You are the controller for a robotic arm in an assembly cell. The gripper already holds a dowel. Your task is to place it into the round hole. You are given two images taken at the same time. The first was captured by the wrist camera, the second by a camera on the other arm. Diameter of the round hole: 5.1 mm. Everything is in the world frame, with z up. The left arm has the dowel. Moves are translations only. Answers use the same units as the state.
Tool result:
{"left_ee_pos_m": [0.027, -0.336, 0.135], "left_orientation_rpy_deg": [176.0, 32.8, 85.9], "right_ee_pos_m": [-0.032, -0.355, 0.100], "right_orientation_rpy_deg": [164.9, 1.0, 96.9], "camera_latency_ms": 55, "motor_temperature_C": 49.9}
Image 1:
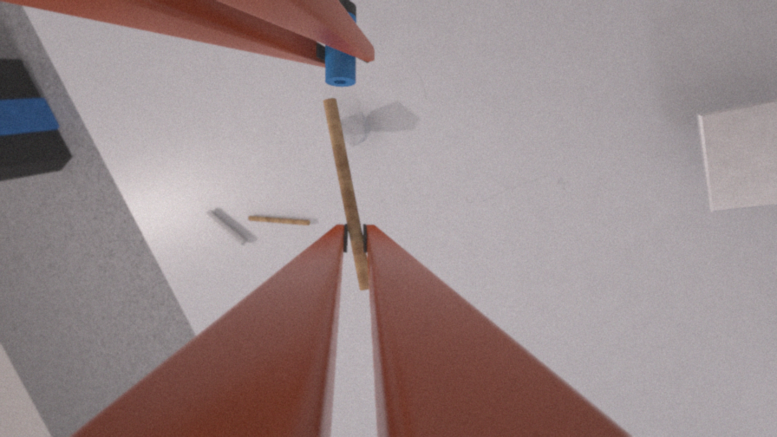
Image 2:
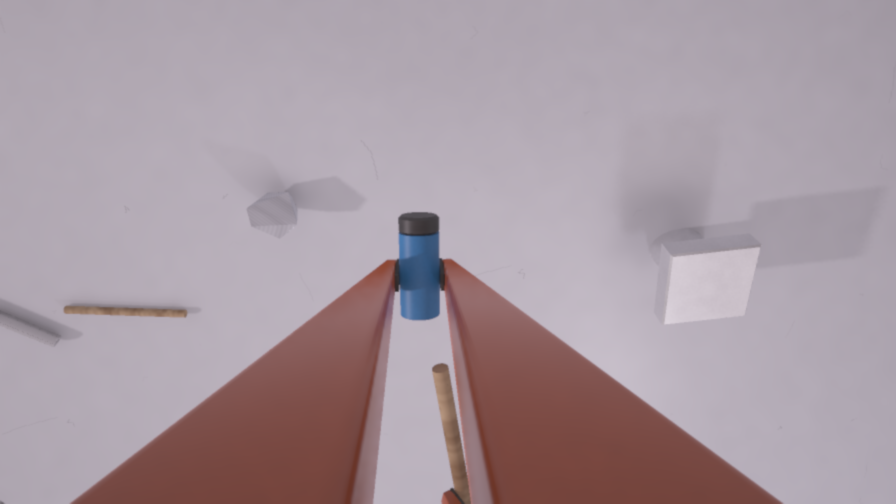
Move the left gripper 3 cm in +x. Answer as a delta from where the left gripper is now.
[0.030, 0.000, 0.000]
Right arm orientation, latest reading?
[164.9, 1.0, 96.9]
